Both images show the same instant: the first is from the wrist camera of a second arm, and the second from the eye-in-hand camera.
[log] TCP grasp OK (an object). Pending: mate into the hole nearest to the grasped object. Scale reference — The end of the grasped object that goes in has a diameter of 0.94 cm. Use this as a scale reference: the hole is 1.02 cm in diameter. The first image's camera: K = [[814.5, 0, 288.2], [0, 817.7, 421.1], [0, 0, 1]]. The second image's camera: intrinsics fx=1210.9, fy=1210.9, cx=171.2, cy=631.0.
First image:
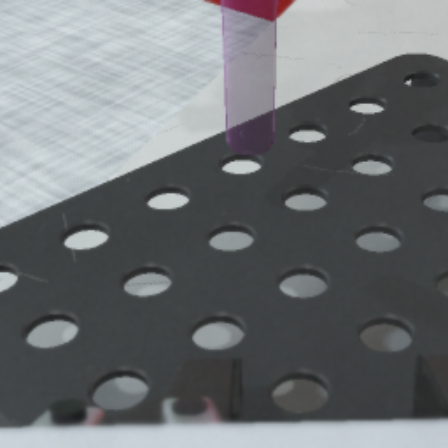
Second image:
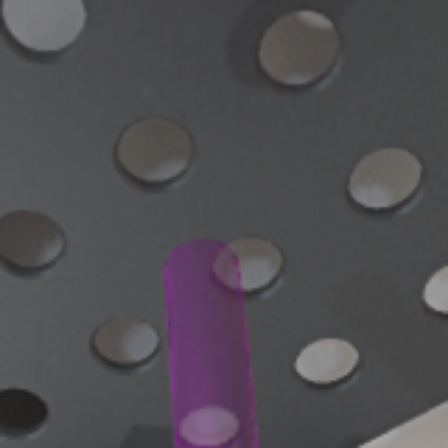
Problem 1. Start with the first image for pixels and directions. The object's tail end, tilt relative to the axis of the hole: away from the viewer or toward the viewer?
Toward
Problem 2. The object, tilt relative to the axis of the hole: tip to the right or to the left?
Left
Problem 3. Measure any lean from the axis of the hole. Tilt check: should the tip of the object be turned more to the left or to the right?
right
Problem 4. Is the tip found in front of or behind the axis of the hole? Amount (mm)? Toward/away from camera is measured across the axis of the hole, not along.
In front, 1.3 mm
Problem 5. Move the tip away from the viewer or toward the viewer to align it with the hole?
Away
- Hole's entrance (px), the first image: (230, 235)
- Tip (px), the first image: (250, 142)
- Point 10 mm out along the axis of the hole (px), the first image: (228, 194)
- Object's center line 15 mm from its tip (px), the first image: (249, 73)
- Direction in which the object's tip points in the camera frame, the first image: [-0.03, 0.54, 0.84]
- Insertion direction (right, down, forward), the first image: [0.01, 0.70, 0.72]
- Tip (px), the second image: (201, 263)
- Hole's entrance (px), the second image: (155, 155)
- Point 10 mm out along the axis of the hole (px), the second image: (157, 198)
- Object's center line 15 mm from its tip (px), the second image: (208, 359)
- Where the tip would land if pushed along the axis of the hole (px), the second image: (193, 165)
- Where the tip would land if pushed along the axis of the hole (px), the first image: (254, 237)
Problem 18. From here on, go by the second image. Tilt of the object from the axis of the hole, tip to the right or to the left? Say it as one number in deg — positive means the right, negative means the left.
0
